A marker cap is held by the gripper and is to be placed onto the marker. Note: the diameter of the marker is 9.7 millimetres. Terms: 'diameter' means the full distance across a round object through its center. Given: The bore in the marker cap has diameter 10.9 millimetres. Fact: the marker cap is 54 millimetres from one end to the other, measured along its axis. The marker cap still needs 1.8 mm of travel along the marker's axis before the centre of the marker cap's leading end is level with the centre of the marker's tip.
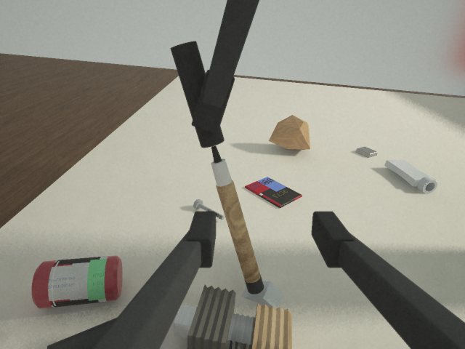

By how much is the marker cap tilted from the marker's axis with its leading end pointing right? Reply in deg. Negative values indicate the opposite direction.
0
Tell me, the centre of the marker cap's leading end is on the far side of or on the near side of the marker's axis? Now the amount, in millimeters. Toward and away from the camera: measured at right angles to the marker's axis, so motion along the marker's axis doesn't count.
Can't tell exactly from this view: probably between 9.0 mm to the near side and 2.0 mm to the far side. I'd look again from closer, or from another side.
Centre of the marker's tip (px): [213, 146]
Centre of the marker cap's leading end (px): [212, 143]
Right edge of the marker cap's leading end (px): [224, 140]
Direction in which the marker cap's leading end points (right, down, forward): [0.26, 0.92, 0.31]
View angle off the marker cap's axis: 78 degrees
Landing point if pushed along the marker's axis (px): [213, 146]
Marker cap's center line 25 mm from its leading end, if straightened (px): [200, 100]
